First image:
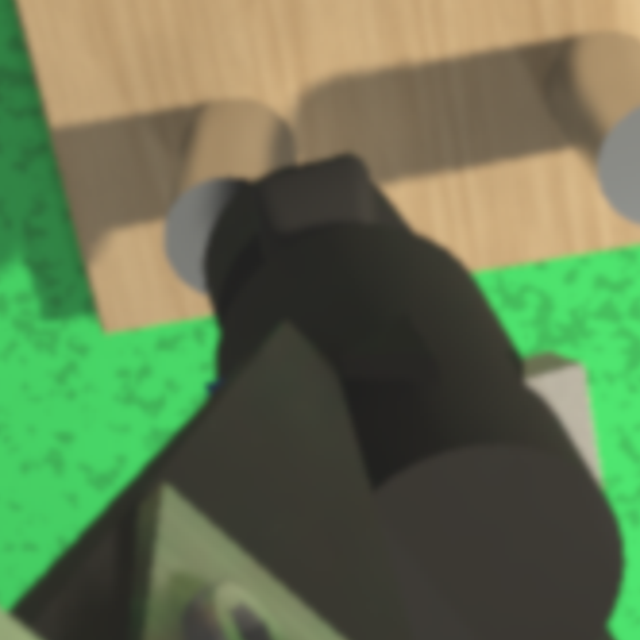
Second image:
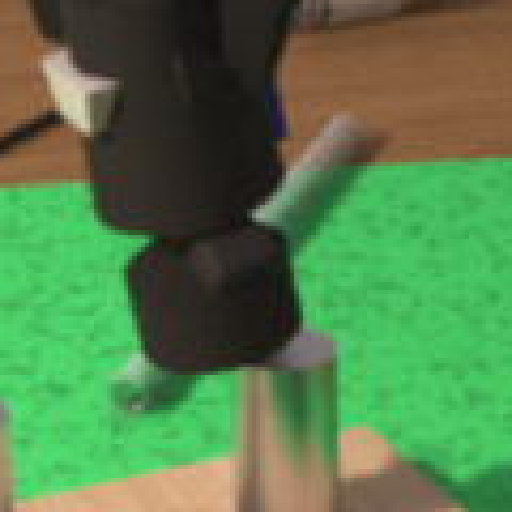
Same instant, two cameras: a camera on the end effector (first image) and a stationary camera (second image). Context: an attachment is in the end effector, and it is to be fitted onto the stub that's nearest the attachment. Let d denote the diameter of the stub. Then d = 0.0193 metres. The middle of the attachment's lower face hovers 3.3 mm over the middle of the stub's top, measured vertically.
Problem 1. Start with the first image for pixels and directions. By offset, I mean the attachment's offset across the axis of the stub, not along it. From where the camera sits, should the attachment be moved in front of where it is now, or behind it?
in front
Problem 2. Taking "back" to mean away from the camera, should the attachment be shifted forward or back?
forward
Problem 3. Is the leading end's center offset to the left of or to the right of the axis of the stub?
Right
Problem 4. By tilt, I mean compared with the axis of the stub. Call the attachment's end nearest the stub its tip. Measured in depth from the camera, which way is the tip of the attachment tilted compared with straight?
Away from the camera
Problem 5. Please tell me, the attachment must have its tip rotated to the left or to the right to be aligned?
To the right.
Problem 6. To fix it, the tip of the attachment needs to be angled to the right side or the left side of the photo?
It needs to be angled to the right side.
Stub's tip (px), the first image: [231, 239]
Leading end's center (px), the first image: [306, 260]
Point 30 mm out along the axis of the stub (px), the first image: [222, 350]
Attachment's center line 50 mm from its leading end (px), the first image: [409, 462]
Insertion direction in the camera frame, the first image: [0.02, -0.31, 0.95]
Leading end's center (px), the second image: [222, 333]
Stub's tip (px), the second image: [283, 347]
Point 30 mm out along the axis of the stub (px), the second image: [279, 188]
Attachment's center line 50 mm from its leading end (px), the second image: [163, 77]
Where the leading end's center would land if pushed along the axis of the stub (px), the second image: [223, 351]
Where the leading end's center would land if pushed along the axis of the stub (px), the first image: [305, 249]
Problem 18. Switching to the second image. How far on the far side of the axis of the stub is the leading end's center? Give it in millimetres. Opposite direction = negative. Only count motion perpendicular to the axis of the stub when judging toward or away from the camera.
-0.7
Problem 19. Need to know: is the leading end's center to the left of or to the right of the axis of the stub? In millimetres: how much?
Left, 10.6 mm
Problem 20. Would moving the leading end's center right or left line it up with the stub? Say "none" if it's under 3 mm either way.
Right
